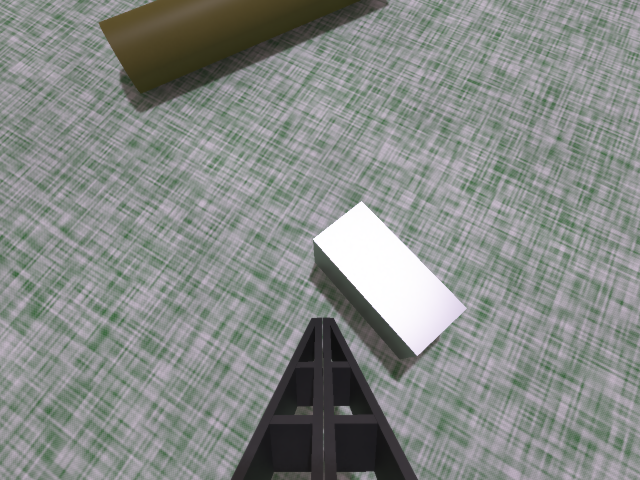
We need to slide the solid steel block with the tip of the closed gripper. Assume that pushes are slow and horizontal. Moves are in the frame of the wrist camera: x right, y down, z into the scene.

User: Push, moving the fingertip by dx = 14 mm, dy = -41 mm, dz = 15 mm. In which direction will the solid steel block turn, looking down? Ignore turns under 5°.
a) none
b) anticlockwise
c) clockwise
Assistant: c

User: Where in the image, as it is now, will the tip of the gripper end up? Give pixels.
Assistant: (358, 219)

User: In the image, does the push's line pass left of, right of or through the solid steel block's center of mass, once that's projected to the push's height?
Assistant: Left of it

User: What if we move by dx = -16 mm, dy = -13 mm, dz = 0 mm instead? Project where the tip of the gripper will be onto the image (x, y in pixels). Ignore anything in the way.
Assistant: (278, 294)

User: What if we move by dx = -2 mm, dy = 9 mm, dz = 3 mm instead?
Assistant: (317, 355)
